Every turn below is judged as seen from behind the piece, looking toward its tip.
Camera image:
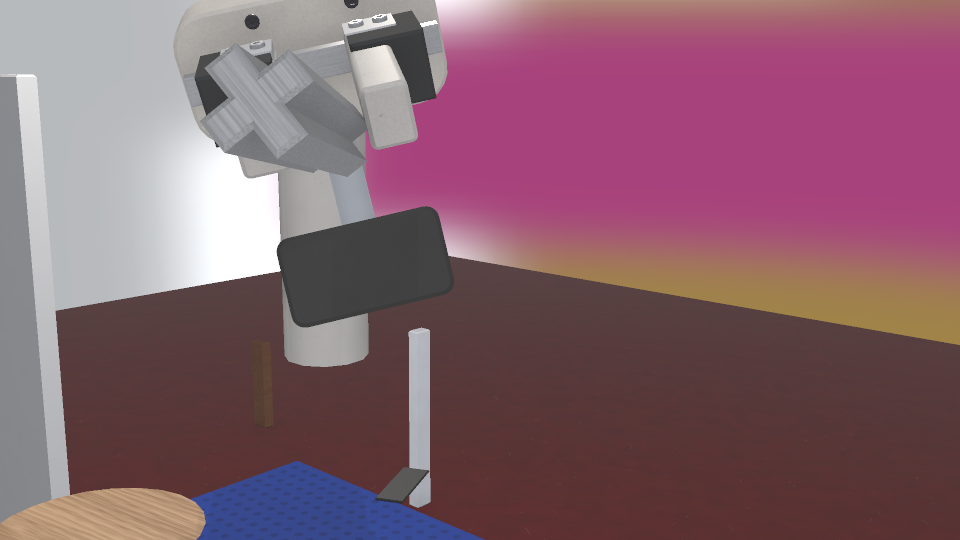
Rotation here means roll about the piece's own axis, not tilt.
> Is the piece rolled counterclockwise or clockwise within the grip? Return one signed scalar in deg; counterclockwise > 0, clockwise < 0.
-25
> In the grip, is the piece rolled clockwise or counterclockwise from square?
clockwise
